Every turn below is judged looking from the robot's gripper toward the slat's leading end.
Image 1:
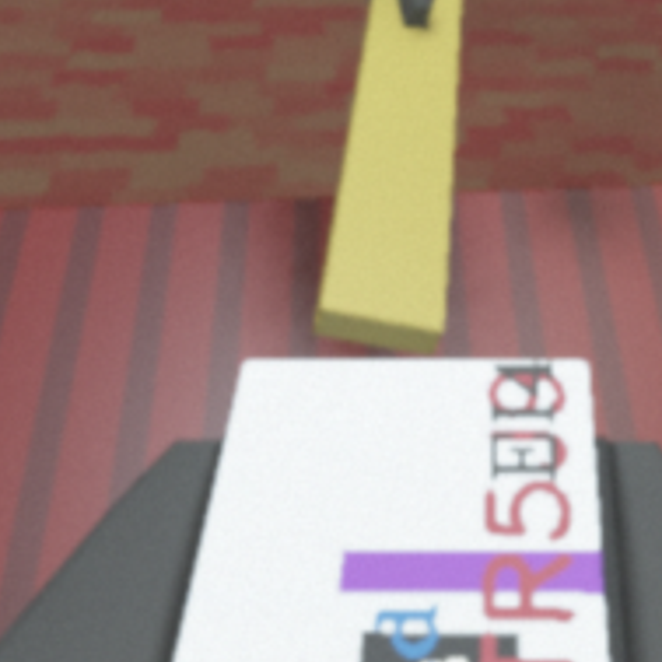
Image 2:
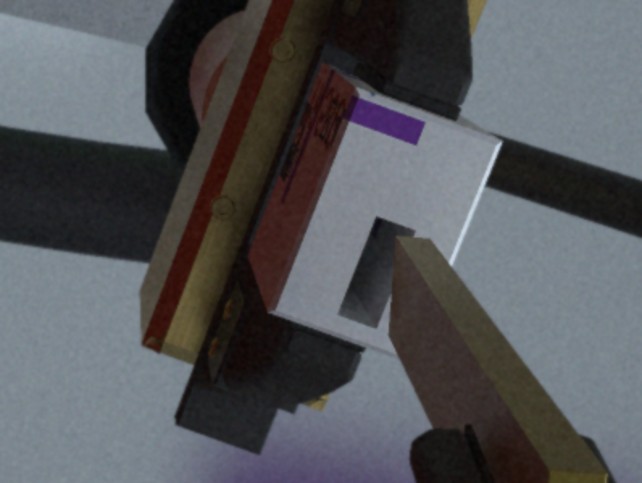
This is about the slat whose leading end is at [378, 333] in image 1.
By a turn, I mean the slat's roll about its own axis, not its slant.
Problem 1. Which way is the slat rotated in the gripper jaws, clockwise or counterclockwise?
clockwise
